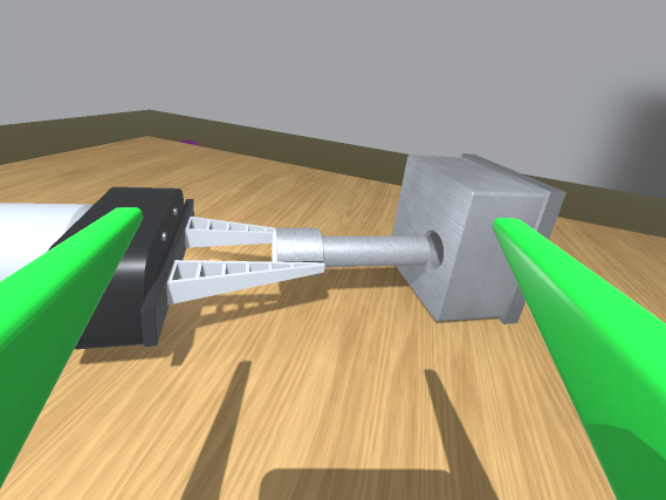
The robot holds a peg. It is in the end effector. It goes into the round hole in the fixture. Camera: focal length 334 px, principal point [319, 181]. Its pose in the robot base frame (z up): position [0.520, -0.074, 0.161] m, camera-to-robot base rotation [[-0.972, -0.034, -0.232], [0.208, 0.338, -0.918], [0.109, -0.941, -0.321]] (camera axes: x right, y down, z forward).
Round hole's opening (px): [432, 249]
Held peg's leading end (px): [422, 250]
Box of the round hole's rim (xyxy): [423, 232, 442, 266]
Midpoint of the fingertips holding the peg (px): [317, 251]
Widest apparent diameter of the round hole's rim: 34 px
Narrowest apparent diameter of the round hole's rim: 19 px
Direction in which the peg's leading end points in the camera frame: [0.97, 0.04, 0.23]
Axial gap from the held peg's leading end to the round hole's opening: 7.6 mm
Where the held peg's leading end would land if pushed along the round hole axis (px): [431, 250]

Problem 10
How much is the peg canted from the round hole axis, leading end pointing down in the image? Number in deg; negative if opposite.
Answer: 0

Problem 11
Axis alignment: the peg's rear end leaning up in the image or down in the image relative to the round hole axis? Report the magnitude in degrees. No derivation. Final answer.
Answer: 0°

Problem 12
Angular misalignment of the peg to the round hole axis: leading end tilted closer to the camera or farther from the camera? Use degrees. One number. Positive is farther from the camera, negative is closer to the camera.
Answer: 0

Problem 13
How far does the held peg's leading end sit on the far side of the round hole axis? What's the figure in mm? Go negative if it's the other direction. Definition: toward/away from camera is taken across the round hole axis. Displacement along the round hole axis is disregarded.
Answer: 1.5

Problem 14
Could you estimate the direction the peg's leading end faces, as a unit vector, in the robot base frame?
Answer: [-1.00, 0.00, 0.00]

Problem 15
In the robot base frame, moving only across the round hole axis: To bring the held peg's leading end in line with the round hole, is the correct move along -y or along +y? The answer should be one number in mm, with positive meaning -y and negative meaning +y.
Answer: -1.0

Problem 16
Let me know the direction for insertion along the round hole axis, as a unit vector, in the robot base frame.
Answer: [-1.00, 0.00, 0.00]
